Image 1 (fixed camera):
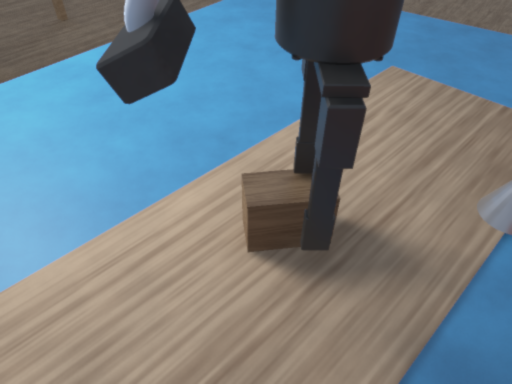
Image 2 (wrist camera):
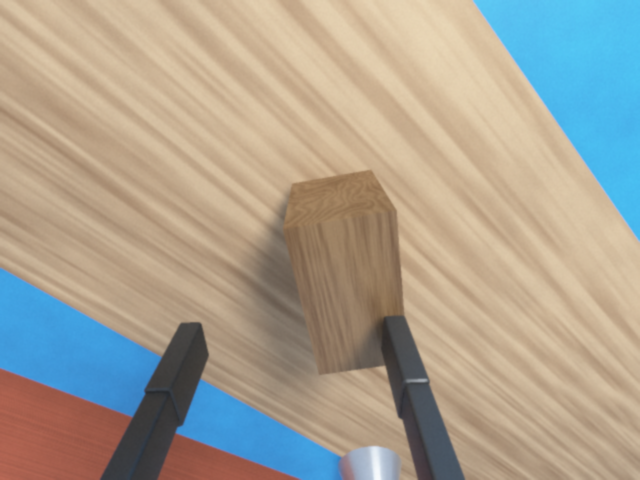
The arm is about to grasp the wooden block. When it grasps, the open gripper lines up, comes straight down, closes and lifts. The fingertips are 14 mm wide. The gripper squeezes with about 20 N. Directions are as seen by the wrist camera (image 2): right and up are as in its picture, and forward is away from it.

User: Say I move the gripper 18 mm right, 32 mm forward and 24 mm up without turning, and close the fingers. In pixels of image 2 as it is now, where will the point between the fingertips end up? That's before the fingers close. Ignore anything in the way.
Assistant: (338, 264)

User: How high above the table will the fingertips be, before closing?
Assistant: 13 mm

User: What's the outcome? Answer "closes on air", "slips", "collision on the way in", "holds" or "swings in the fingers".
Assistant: holds

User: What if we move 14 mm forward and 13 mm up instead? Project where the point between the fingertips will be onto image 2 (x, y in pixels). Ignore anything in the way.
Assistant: (296, 294)

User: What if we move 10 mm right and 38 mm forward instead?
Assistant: (321, 312)
